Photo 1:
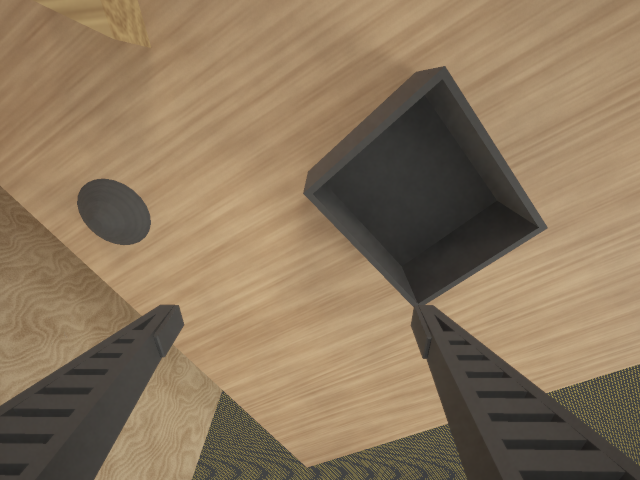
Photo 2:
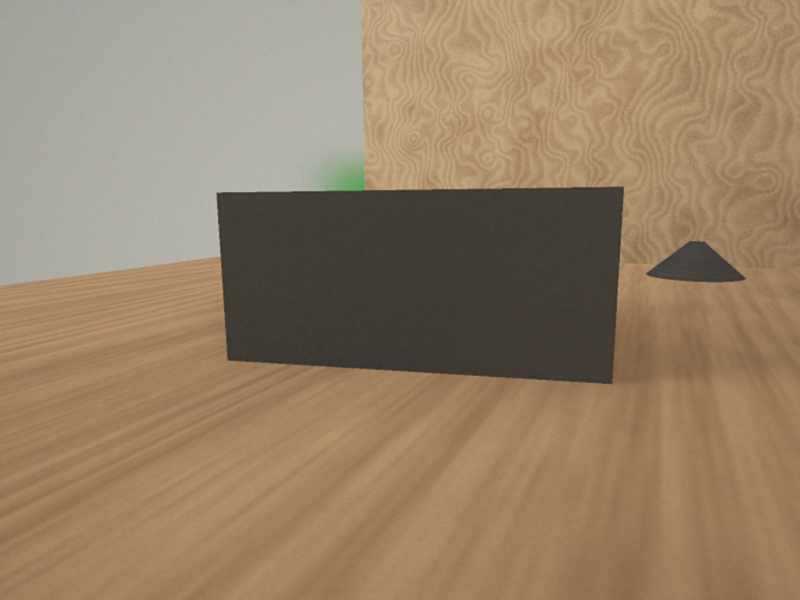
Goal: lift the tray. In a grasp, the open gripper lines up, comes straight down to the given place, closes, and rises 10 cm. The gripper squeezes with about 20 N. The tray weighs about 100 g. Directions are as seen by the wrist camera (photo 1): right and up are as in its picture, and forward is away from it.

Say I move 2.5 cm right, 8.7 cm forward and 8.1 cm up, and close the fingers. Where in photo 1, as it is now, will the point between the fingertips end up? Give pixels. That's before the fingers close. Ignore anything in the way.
[346, 149]

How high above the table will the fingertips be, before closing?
3.0 cm

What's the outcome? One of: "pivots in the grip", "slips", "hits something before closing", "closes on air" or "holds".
holds

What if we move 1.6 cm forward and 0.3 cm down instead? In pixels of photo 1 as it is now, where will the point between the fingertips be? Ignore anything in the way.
[299, 312]

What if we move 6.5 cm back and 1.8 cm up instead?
[249, 298]

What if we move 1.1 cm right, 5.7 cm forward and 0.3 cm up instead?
[325, 282]
